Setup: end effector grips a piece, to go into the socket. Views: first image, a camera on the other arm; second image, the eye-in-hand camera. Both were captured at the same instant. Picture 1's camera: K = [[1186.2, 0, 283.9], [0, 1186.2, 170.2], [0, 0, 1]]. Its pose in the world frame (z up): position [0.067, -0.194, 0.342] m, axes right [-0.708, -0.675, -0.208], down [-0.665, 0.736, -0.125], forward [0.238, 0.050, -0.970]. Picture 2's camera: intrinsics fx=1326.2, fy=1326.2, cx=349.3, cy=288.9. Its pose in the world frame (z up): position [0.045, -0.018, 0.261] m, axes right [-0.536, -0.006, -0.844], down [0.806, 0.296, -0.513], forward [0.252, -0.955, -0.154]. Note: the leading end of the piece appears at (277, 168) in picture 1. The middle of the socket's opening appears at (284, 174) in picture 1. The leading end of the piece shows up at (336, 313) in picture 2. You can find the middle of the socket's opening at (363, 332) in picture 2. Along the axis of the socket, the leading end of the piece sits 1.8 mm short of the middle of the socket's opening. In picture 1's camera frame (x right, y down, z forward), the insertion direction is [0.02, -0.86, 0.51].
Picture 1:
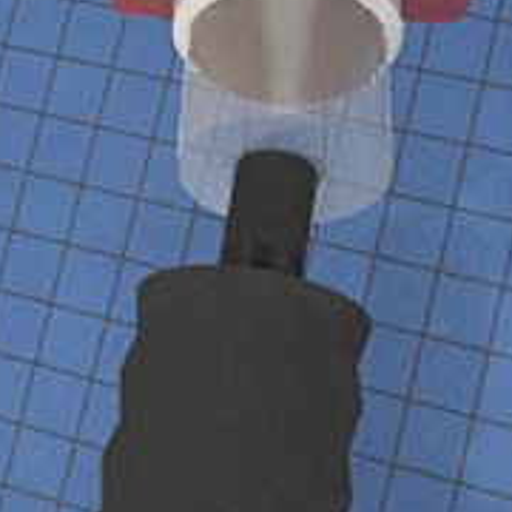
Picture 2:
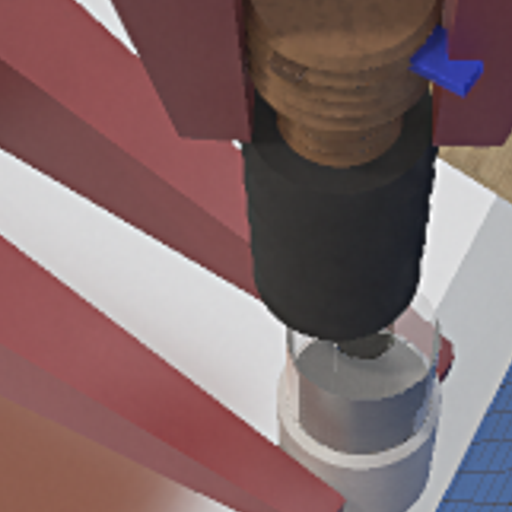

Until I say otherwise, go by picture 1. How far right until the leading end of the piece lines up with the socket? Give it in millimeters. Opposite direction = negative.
0.7
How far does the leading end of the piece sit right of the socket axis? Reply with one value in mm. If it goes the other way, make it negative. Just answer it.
-0.7
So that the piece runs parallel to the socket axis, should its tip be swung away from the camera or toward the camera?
away
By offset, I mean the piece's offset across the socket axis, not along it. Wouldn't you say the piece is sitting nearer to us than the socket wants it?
Yes
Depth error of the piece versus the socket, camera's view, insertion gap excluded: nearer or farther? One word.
nearer
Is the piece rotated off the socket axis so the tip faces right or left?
right
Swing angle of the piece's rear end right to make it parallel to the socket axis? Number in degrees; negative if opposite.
7
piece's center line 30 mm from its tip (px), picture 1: (225, 487)
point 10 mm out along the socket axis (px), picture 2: (366, 290)
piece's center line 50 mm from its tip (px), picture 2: (340, 102)
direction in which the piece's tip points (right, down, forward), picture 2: [-0.02, 0.45, 0.90]
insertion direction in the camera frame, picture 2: [-0.03, 0.57, 0.82]
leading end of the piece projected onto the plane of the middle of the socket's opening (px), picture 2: (335, 320)
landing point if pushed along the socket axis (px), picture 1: (277, 152)
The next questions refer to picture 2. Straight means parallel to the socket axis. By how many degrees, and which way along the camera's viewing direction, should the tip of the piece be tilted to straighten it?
8° toward the camera
